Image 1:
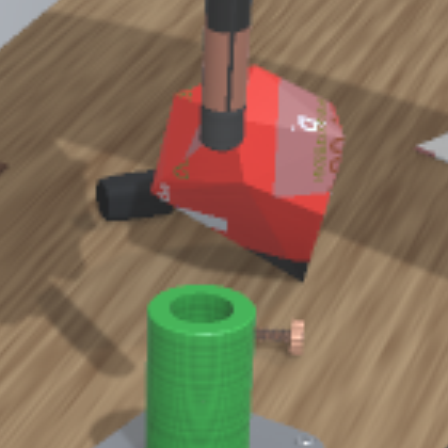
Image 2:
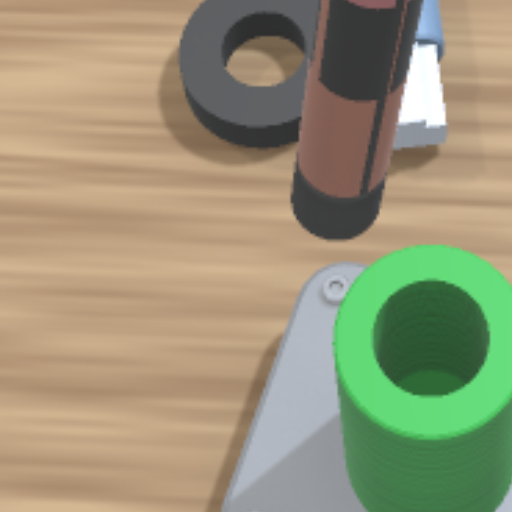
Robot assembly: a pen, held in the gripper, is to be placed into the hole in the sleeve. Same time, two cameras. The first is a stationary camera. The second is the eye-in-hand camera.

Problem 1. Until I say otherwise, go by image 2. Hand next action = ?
Swing the pen's tail end 7 deg left and 2 deg towards the camera, pivoting on its bottom. Shift the pen 10.3 mm right. Then push it straight in.
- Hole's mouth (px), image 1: (201, 308)
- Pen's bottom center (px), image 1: (221, 142)
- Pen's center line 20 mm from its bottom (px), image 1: (225, 62)
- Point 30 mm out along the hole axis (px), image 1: (205, 187)
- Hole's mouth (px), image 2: (430, 337)
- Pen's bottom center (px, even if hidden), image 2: (335, 203)
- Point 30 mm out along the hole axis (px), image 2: (430, 232)
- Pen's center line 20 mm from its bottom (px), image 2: (351, 107)
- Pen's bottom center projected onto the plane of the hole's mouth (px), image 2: (347, 334)
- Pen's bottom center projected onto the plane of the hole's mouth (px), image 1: (215, 288)
